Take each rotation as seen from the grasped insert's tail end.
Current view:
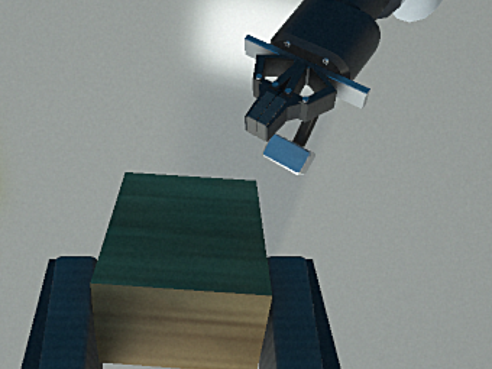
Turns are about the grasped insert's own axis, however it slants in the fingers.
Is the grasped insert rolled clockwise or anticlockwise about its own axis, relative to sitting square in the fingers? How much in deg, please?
clockwise, 2 degrees
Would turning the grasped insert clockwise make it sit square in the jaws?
no
